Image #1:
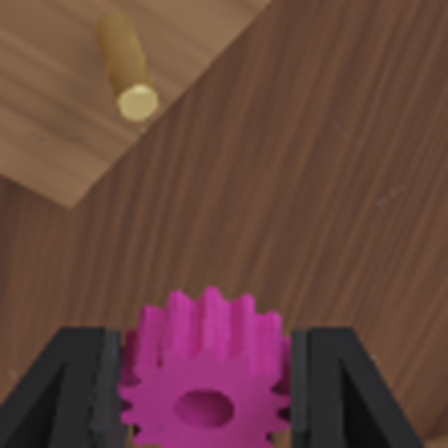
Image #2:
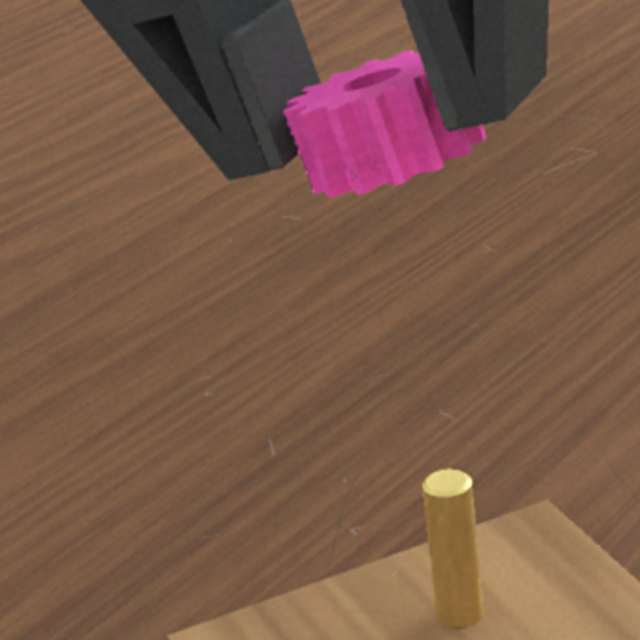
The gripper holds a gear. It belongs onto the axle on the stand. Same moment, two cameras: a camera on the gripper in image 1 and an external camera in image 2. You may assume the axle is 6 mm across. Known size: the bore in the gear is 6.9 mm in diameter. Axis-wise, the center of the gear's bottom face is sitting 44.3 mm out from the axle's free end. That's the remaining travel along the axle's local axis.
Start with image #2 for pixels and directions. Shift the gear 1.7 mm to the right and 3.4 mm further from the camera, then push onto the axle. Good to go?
Not yet. Tilt the gear's back end 13 deg to the right and 9 deg nearer to the camera, pivoting on its leading end. Then make that move, and push it straight on.
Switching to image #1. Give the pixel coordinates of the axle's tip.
(138, 106)
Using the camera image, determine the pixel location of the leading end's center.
(208, 349)
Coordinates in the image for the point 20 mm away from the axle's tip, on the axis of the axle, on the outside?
(167, 195)
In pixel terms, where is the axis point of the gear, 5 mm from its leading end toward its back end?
(206, 380)
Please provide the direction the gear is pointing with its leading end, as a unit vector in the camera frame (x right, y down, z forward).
[0.00, -0.61, 0.79]
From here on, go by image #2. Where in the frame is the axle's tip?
(446, 480)
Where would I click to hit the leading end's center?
(399, 160)
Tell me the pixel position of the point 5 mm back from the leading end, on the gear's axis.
(384, 118)
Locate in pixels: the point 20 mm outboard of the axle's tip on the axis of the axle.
(432, 337)
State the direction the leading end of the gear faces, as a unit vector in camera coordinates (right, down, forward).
[0.27, 0.88, 0.39]
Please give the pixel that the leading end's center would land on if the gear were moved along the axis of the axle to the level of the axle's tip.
(434, 496)
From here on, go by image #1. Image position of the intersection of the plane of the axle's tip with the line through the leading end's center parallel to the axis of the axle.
(137, 127)
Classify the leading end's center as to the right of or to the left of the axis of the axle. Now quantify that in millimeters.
left, 1.0 mm
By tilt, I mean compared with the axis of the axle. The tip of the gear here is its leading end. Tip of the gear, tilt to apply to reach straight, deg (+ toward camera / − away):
7°
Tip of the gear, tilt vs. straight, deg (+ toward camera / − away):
-7°
